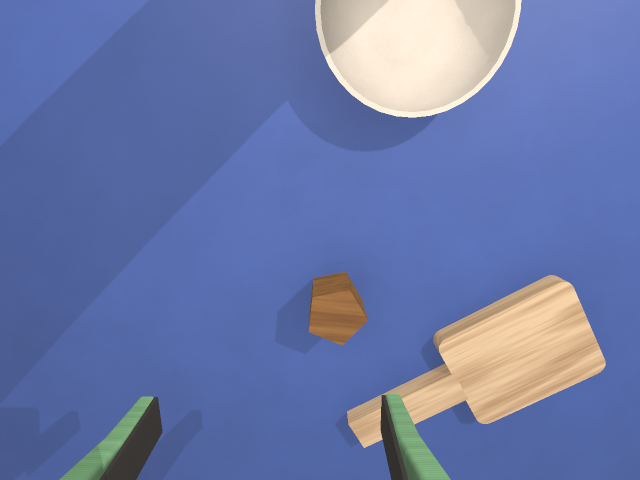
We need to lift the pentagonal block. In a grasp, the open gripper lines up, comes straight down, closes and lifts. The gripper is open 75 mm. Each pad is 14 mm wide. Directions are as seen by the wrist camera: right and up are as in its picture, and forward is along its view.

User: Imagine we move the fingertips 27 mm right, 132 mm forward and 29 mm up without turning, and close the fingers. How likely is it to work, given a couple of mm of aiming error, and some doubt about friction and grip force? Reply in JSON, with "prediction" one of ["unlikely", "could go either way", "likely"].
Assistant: {"prediction": "likely"}

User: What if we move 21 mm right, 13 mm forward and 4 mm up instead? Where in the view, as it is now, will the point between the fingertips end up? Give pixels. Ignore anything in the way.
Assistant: (332, 386)

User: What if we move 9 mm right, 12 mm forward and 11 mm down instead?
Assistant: (298, 428)
